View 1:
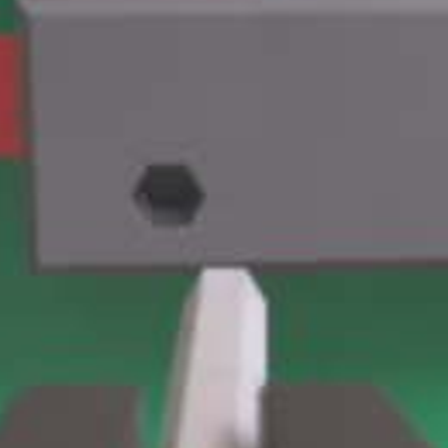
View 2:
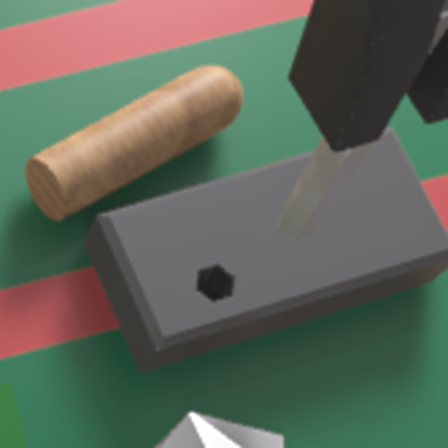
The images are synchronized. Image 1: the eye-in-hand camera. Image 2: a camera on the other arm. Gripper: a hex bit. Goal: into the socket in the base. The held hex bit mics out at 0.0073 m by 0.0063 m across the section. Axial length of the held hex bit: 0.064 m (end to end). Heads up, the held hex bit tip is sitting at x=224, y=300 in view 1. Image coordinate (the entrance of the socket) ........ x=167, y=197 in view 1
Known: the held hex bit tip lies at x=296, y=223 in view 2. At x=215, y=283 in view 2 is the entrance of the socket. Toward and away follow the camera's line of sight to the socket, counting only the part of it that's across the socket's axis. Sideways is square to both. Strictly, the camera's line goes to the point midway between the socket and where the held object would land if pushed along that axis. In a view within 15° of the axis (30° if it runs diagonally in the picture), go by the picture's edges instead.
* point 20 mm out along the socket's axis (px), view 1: x=166, y=252
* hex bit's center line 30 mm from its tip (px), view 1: x=214, y=418
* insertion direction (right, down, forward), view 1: [-0.02, -0.22, 0.98]
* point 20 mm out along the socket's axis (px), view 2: x=250, y=236
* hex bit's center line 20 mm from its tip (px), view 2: x=332, y=164
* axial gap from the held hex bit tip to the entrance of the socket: 26.7 mm
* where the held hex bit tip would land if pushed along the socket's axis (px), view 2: x=245, y=287
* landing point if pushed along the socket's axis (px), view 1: x=216, y=220

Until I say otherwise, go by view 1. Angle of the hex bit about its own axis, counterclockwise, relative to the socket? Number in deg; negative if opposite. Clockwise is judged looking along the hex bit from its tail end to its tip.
0

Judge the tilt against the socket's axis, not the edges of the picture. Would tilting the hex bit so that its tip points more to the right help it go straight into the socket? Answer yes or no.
no

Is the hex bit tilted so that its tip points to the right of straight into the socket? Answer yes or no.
yes

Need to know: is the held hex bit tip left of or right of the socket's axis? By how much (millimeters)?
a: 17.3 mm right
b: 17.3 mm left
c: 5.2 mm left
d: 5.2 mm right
d

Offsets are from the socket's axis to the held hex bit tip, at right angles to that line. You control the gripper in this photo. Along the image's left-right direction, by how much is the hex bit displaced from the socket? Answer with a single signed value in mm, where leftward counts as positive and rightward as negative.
-5.2 mm

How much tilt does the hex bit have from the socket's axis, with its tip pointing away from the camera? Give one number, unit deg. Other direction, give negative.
3

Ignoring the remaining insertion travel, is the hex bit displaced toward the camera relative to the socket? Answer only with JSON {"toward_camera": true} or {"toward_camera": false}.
{"toward_camera": false}

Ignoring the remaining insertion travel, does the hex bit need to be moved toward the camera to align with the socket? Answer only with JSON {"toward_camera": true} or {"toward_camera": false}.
{"toward_camera": true}
